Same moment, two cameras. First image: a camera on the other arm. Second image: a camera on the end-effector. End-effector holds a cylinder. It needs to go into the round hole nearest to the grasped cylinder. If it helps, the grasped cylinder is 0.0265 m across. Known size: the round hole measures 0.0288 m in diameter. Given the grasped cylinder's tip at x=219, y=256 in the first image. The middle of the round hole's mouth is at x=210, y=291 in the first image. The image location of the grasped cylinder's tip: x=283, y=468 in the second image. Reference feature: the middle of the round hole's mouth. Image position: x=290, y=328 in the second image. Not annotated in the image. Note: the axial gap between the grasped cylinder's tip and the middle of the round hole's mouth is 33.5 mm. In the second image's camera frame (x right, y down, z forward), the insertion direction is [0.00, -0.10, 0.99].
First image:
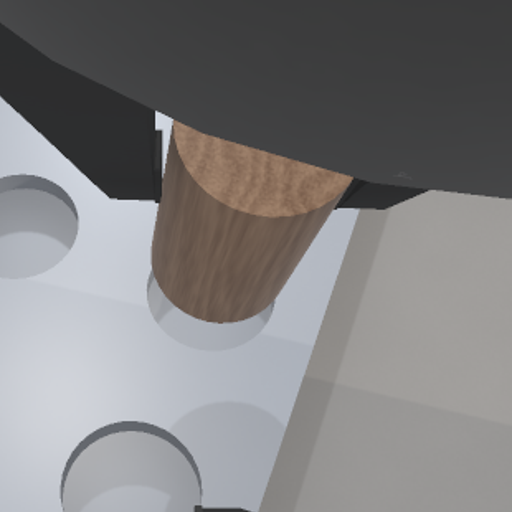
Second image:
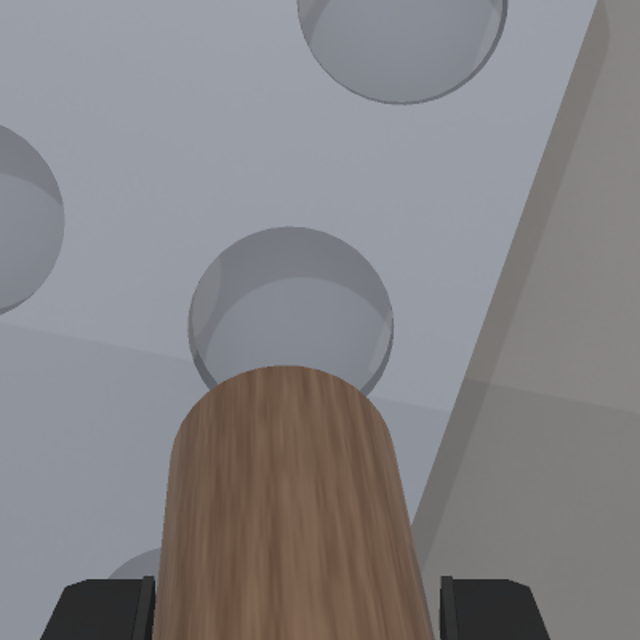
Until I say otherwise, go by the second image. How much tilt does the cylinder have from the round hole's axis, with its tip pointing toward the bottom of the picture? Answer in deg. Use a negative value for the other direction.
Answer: -11

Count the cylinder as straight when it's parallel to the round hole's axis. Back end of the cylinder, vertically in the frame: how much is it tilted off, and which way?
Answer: 11°, down

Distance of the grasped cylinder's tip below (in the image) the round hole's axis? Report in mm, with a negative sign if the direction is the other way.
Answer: 9.2

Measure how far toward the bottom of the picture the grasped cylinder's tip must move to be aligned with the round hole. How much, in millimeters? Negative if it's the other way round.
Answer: -9.2

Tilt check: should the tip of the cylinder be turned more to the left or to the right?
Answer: right
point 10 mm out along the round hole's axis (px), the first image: x=212, y=271
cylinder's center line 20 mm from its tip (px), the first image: x=233, y=220
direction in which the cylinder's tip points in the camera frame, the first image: [0.00, 0.35, 0.94]
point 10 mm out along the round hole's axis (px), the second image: x=288, y=345
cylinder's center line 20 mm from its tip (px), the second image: x=288, y=563
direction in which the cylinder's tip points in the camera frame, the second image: [-0.06, -0.28, 0.96]
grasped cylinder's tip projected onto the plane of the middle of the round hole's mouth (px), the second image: x=291, y=393
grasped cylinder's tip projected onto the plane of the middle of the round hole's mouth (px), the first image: x=210, y=329
